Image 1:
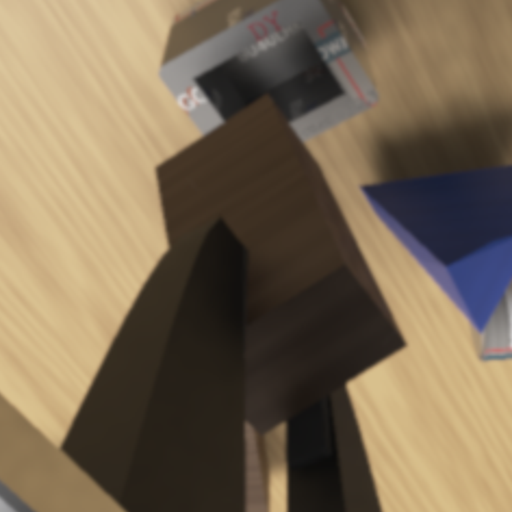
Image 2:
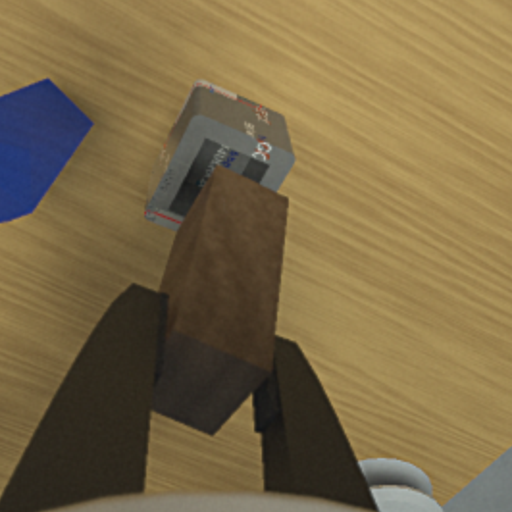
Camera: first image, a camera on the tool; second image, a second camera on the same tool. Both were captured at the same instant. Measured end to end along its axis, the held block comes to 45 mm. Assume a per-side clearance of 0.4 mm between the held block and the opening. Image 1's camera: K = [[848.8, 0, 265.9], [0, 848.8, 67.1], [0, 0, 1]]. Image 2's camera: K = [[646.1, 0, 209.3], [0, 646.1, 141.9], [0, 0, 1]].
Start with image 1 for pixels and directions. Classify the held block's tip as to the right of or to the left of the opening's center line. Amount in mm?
left, 5 mm
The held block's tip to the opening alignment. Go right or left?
right
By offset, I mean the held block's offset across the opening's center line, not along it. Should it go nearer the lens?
Yes
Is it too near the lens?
No
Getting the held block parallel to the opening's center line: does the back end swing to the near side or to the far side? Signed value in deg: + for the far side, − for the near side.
1
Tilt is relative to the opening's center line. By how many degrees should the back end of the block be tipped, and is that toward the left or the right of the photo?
12°, toward the left.
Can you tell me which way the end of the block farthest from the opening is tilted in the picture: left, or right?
Right
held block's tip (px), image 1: (238, 165)
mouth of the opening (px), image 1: (269, 86)
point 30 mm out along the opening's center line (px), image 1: (270, 173)
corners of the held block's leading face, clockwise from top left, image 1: (154, 167), (267, 93), (318, 163), (210, 232)
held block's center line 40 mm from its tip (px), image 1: (292, 327)
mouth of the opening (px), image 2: (218, 188)
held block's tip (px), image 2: (230, 215)
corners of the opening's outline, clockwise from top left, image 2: (205, 137), (270, 165), (229, 234), (167, 210)
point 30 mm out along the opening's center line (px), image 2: (219, 258)
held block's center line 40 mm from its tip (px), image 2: (199, 363)
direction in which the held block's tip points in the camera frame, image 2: [0.16, -0.56, 0.81]
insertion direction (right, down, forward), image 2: [0.00, -0.45, 0.89]
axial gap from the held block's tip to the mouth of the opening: 22 mm
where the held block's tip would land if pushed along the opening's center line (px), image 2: (228, 167)
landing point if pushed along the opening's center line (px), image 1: (241, 102)
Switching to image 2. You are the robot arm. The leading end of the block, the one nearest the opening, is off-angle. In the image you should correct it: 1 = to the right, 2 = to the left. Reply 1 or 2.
2
